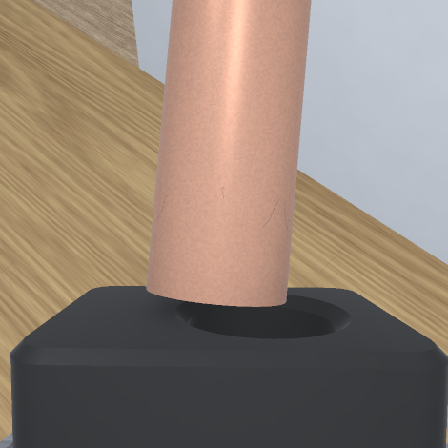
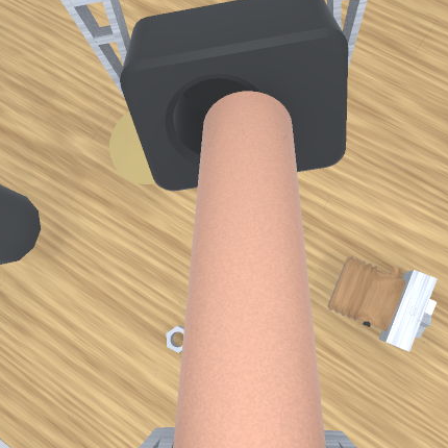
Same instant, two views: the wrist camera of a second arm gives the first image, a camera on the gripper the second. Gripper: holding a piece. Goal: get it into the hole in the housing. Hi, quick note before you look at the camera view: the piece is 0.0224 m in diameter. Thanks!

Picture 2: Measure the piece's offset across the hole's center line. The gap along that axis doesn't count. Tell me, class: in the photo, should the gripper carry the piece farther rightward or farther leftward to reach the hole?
It should carry it farther leftward.
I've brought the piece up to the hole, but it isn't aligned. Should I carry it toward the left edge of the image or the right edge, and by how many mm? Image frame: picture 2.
The left edge, 7 mm
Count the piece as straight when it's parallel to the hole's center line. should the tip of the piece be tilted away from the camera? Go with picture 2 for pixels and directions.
yes
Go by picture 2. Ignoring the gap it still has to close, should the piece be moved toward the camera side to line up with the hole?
Yes
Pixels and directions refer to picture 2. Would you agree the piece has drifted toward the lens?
No
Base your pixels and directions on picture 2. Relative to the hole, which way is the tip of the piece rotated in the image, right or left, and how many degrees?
Right, 4 degrees
